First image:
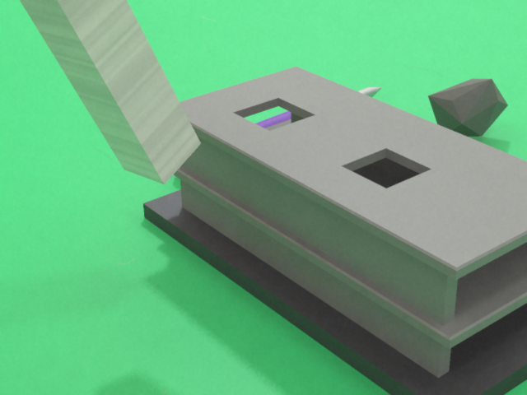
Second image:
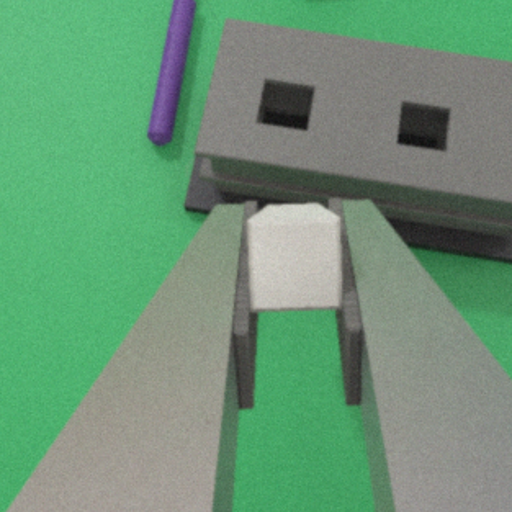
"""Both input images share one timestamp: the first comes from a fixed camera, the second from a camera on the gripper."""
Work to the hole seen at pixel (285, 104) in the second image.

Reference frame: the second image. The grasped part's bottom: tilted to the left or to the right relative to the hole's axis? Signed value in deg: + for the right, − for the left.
0.3
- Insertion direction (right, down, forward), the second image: [-0.03, 0.37, 0.93]
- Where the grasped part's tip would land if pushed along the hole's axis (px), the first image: [164, 169]
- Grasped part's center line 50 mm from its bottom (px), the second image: [294, 244]
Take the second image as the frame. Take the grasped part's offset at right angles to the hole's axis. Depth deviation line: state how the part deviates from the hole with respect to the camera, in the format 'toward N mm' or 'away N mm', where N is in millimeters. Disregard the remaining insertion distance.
toward 37 mm
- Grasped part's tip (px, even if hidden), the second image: [293, 229]
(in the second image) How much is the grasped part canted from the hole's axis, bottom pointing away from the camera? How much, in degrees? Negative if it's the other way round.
24.2
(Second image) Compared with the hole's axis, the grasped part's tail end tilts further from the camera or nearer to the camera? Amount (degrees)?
Nearer, 24.2°
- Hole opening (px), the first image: [274, 113]
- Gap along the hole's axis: 3 mm
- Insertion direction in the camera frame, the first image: [0.02, 0.88, 0.48]
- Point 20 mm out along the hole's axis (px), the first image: [272, 33]
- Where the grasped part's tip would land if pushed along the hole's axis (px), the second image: [293, 232]
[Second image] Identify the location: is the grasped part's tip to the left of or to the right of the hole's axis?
Right
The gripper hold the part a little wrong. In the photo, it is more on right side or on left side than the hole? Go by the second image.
Right side
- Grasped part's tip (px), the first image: [163, 158]
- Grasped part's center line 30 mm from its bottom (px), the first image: [101, 49]
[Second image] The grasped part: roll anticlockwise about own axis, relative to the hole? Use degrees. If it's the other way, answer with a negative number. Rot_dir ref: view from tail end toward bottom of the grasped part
11.5
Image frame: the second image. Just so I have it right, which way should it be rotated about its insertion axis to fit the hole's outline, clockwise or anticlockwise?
Clockwise
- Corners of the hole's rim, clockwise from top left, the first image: [233, 112], [278, 97], [315, 114], [269, 130]
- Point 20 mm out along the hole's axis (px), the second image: [287, 62]
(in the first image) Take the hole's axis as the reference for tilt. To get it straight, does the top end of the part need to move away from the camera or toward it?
Away
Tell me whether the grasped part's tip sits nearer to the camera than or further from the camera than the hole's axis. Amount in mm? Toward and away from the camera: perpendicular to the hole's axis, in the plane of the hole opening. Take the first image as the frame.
Nearer, 27 mm
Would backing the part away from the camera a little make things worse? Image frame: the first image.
No
